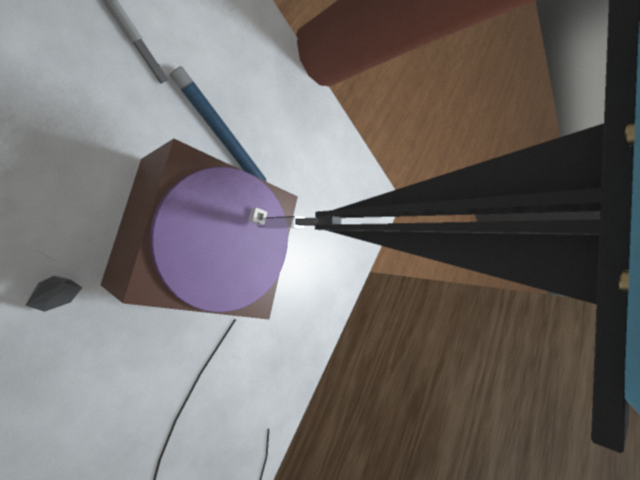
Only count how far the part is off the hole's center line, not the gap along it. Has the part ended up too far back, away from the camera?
No
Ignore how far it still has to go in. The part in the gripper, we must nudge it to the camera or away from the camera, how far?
Away from the camera, 2.0 mm.
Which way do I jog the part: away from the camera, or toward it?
away
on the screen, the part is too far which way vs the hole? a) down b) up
a
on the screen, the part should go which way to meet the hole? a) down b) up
b
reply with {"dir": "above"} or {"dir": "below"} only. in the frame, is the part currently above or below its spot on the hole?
{"dir": "below"}
